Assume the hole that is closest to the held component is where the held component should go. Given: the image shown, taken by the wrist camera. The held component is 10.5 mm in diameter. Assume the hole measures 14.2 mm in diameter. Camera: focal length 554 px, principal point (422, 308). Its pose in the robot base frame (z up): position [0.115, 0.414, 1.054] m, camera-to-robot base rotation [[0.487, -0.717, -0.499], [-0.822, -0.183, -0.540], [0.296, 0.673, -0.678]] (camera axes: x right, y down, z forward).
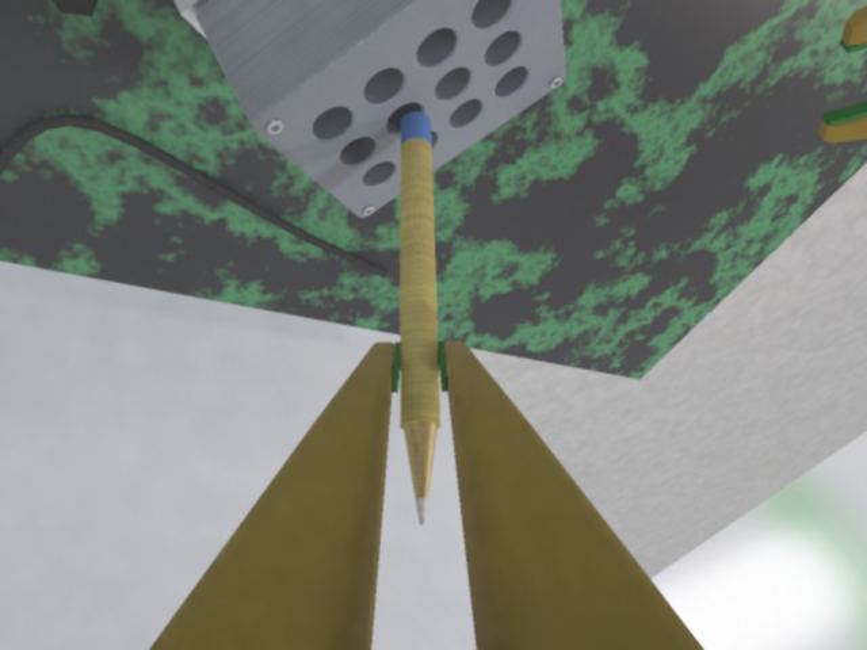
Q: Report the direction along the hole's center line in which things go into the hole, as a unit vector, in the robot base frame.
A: [0.21, 0.37, -0.90]
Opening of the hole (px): (405, 119)
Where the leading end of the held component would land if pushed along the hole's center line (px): (412, 116)
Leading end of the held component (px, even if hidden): (415, 121)
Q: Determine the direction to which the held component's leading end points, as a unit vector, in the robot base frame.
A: [0.39, -0.08, -0.92]
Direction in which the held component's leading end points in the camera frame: [-0.02, -0.88, 0.47]
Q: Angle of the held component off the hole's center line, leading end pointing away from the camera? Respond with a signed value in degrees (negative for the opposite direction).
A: 17.4
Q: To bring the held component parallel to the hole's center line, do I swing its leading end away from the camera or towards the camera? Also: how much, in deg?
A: 17.4° towards
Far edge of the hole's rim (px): (411, 129)
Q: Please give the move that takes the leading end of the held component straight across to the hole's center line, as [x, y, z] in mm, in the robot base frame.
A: [-1.8, 2.4, 0.6]
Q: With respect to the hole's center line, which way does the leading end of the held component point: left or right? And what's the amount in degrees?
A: 22.2° right
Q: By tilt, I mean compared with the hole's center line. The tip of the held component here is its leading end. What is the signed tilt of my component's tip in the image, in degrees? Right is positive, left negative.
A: 22.2°
